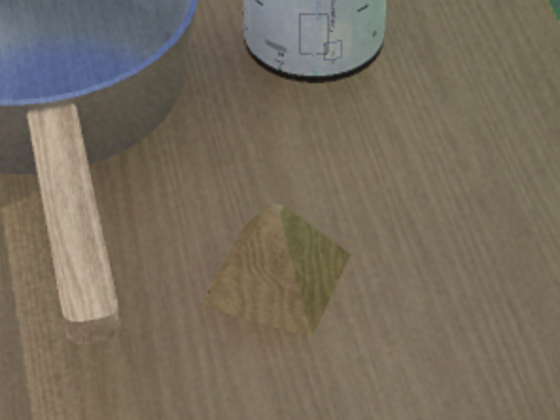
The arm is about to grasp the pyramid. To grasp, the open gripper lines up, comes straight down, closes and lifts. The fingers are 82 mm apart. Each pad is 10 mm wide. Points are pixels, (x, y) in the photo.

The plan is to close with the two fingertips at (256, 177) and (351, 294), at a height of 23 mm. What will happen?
It slips out of the fingers as they lift.
